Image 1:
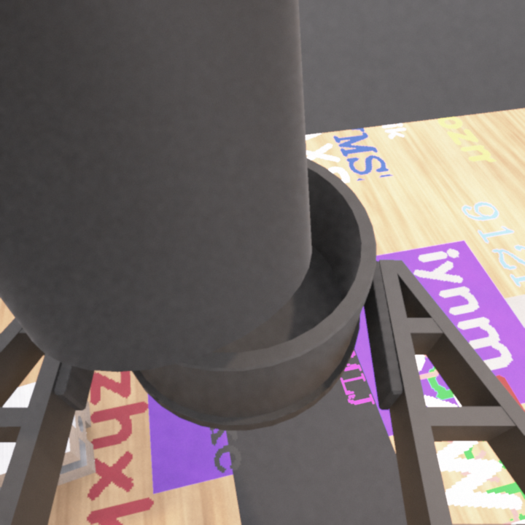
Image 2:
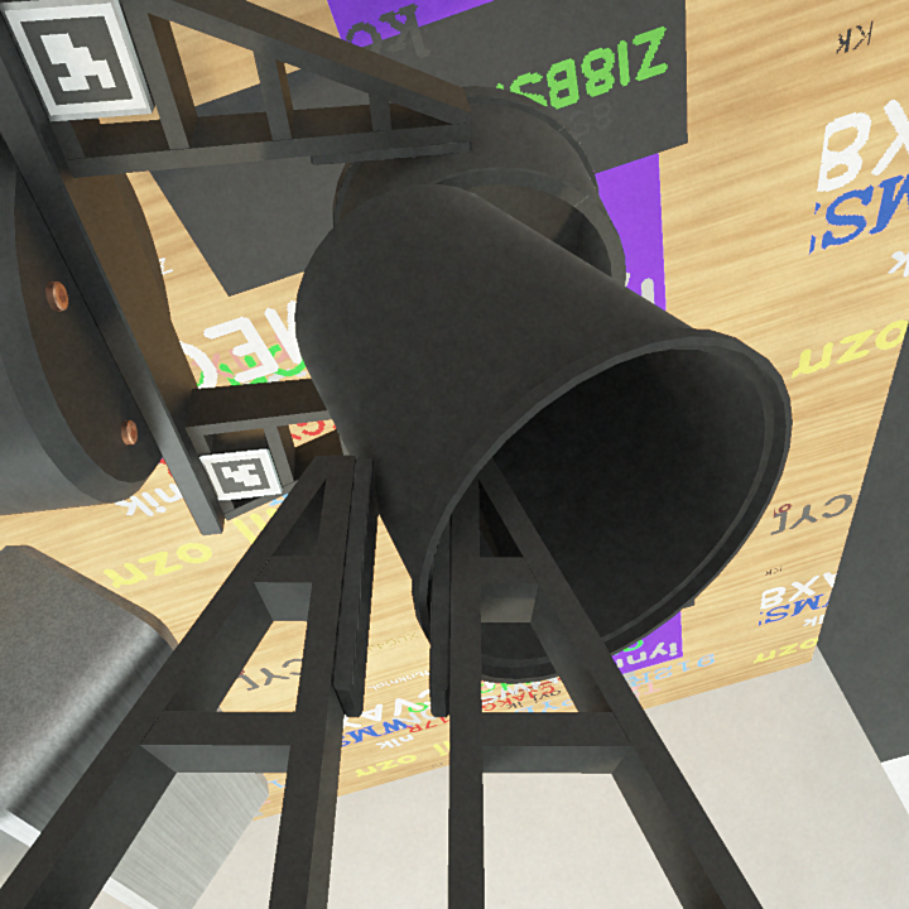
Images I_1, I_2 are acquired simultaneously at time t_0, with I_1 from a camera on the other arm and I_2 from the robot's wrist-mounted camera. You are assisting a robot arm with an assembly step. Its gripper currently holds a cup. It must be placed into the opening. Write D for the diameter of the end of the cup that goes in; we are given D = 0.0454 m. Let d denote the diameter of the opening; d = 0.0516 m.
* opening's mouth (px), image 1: (234, 234)
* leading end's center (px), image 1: (171, 259)
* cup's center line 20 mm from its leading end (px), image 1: (131, 140)
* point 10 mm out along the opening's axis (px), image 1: (230, 199)
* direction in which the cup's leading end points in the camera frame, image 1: [0.14, 0.80, 0.58]
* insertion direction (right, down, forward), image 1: [-0.01, 0.59, 0.81]
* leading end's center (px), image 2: (417, 310)
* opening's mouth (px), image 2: (486, 303)
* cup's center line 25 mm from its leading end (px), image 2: (477, 377)
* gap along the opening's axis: 11.3 mm
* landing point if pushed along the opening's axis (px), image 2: (411, 274)
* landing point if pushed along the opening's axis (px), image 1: (182, 296)

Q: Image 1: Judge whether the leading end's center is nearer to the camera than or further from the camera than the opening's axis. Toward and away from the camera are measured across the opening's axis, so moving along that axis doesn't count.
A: nearer

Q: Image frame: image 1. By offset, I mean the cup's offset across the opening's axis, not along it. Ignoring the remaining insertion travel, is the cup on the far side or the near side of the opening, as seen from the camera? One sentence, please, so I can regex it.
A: It is on the near side.

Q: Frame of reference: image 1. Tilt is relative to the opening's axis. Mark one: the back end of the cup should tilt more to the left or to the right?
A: right

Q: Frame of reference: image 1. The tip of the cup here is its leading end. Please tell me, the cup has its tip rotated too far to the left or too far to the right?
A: Too far to the right.

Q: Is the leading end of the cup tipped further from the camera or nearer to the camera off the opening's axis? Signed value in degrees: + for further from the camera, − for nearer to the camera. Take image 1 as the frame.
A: -20

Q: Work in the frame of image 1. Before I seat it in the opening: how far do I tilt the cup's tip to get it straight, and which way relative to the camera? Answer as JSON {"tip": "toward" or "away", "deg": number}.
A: {"tip": "away", "deg": 20}
